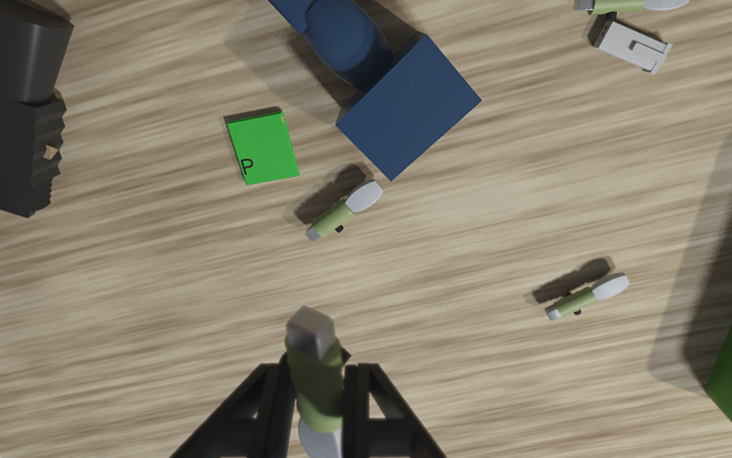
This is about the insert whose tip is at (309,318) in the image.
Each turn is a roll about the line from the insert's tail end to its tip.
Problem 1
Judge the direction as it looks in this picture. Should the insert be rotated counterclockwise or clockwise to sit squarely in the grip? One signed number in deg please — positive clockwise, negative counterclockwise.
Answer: -30
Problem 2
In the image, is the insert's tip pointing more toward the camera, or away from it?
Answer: toward
